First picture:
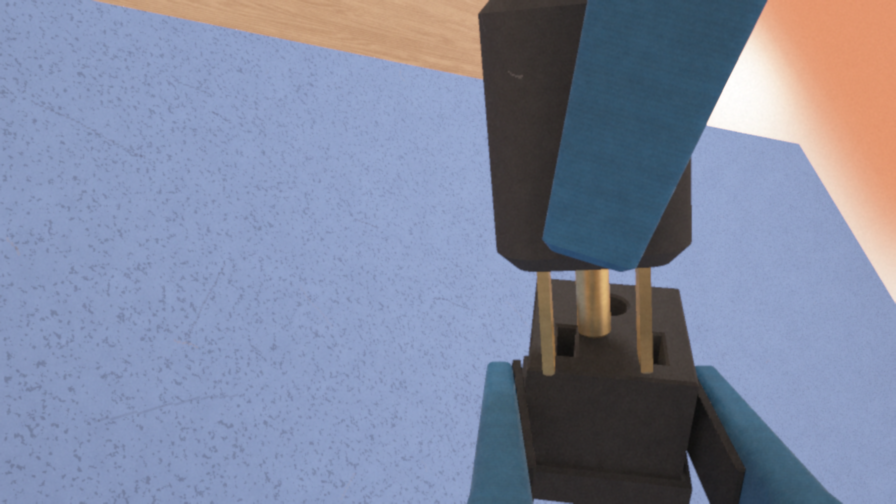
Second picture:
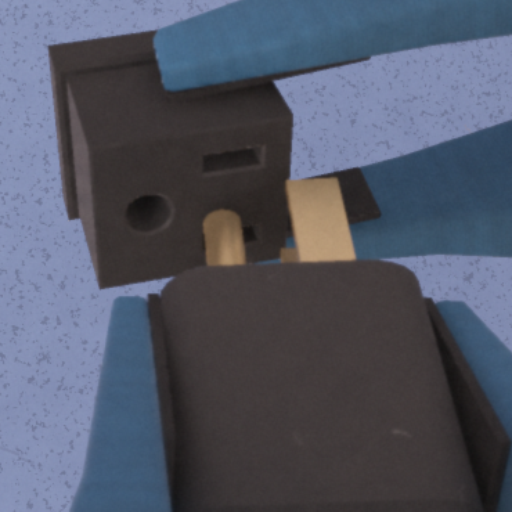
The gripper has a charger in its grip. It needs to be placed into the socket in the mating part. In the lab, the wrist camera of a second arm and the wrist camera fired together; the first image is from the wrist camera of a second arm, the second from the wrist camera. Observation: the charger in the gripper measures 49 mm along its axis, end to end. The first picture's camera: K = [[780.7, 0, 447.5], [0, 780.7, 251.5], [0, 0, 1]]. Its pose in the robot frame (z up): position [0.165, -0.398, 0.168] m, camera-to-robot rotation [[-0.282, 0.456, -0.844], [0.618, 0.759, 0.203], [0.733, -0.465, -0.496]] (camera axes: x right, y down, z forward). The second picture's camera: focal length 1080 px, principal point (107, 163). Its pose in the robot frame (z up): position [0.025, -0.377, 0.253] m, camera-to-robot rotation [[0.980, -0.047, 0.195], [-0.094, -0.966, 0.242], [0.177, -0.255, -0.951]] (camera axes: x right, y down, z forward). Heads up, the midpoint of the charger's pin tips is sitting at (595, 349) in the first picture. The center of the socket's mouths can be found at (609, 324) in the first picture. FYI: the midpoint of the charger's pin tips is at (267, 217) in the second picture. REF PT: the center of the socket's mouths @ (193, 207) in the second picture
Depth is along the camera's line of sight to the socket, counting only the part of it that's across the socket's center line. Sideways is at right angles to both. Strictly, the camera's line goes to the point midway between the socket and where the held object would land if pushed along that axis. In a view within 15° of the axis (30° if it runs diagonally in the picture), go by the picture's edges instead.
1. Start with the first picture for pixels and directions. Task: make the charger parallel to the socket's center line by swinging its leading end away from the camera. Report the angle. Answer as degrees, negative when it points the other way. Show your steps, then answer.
If it were straight, the charger would be seen about 55° from end-on
It's seen about 66° from end-on
Its rear end leans 66 - 55 = 11° further from the camera, so its leading end points nearer to the camera
=> 11
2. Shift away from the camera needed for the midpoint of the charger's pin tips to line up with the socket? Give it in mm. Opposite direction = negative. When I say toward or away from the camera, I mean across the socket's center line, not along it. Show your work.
The first picture: leading end at (595, 349), socket at (609, 324)
The second picture: leading end at (267, 217), socket at (193, 207)
Let g be the gap along the axis, d the offset away from the first picture's camera, and s the offset to the right in the first picture
s ≈ -1.6 mm
In the first picture it looks -3.8 mm out along the axis: 0.84 g + 0.54 d = -3.8
In the second picture it looks 8.3 mm across the axis (right is positive): -0.93 d + 0.37 s = 8.3
Solving: g = 1.6 mm, d = -9.6 mm
=> 9.6
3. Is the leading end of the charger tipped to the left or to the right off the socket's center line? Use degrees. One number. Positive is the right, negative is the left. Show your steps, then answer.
Leading end at (595, 349)
30 mm back along its center line: (586, 138)
If it were straight, that would be at (617, 149)
The difference has a component of 33.3 px to the left
At about 8.01 px/mm, that's 33.3 / 8.01 = 4.2 mm
Its rear end leans asin(4.2 / 30) = 8° that way, so its leading end points to the right
=> 8
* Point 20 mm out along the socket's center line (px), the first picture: (623, 205)
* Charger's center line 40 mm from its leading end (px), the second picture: (311, 500)
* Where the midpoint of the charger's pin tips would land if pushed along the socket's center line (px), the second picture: (263, 210)
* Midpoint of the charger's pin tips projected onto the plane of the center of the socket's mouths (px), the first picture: (594, 359)
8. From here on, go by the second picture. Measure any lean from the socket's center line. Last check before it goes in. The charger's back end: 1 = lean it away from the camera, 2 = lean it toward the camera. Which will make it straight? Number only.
2
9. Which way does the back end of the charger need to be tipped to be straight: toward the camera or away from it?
The back end needs to be tipped toward the camera.
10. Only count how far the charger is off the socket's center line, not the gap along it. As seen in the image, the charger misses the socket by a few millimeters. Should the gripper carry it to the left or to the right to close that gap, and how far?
To the left, 8.1 mm
